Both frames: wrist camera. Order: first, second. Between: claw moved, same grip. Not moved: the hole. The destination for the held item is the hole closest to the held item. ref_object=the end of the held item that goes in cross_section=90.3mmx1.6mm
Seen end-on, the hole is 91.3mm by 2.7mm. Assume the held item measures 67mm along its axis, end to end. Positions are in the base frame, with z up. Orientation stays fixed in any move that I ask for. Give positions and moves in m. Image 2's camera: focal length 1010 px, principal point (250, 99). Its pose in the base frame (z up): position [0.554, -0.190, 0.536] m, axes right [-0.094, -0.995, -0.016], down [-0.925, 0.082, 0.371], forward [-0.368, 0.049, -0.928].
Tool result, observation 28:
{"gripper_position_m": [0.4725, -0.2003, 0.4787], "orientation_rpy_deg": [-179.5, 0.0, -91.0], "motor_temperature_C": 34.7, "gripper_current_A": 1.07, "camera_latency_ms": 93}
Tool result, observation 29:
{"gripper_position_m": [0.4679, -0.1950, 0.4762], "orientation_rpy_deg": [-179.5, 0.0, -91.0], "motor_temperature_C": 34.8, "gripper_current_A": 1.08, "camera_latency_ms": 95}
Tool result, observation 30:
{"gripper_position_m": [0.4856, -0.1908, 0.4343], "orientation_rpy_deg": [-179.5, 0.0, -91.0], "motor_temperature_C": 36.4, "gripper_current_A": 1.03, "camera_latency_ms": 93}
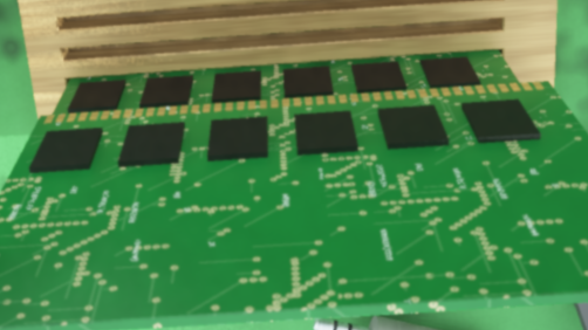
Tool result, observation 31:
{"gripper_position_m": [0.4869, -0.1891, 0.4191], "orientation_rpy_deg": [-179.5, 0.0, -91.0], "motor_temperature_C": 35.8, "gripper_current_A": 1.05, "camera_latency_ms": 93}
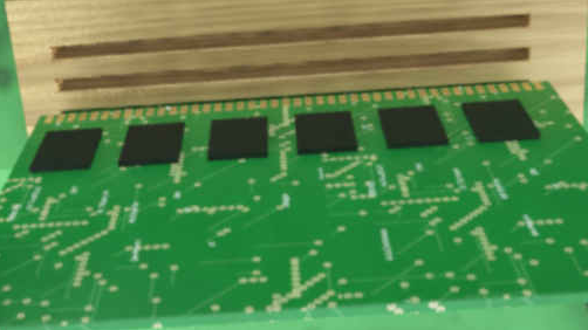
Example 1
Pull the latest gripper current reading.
1.05 A

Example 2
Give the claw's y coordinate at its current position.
-0.1891

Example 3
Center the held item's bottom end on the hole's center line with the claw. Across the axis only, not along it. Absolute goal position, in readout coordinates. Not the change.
[0.4868, -0.1891, 0.4191]

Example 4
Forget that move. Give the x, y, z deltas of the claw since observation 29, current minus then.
[0.0190, 0.0059, -0.0571]
